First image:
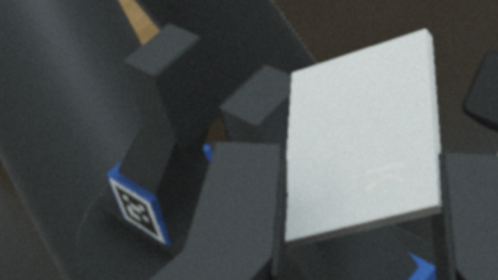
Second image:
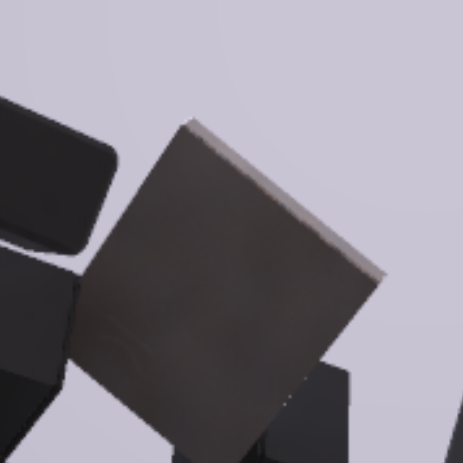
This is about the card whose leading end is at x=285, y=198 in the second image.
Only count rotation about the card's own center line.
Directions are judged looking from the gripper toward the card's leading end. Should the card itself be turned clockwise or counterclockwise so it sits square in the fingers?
clockwise
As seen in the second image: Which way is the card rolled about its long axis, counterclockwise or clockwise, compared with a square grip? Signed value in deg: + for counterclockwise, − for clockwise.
-29
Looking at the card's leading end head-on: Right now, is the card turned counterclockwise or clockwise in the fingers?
clockwise
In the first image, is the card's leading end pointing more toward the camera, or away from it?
away
